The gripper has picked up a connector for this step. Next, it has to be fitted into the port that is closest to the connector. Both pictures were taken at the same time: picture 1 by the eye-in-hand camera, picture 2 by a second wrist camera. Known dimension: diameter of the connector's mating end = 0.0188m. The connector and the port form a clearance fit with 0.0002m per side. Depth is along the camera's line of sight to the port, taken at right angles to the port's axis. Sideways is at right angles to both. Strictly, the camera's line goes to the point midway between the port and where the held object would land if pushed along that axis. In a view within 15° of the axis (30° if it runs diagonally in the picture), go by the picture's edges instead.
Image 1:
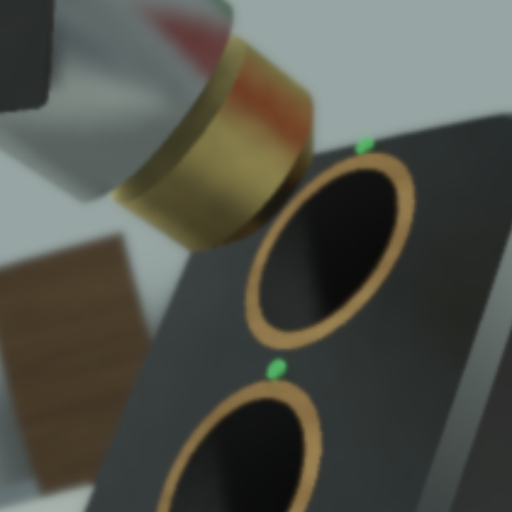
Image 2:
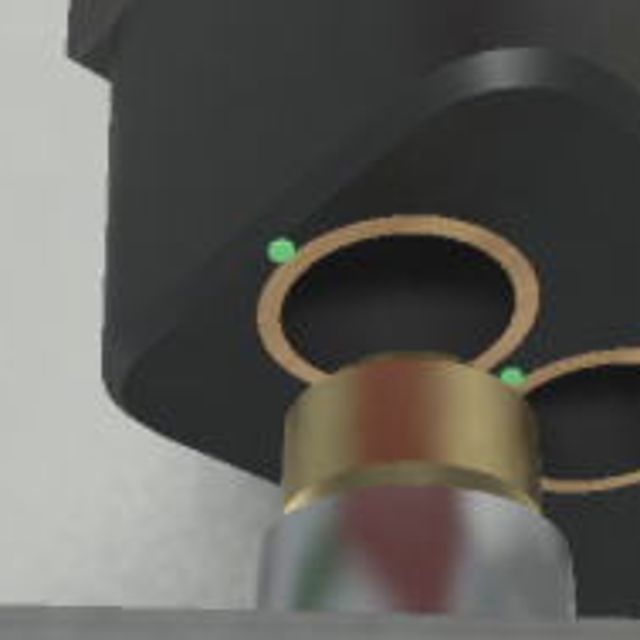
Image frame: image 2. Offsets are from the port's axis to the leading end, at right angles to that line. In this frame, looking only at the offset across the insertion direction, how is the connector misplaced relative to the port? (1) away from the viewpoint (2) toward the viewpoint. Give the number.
2

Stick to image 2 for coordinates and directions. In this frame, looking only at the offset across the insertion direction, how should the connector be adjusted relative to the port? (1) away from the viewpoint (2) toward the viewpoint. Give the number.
1

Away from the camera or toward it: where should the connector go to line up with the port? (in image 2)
Away from it

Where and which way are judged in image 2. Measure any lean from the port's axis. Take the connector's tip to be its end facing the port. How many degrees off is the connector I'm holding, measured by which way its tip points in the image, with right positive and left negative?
5°

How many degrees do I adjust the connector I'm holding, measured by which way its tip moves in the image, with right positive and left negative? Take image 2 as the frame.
-5°

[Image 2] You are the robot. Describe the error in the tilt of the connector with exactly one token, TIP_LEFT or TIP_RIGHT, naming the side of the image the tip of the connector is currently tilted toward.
TIP_RIGHT
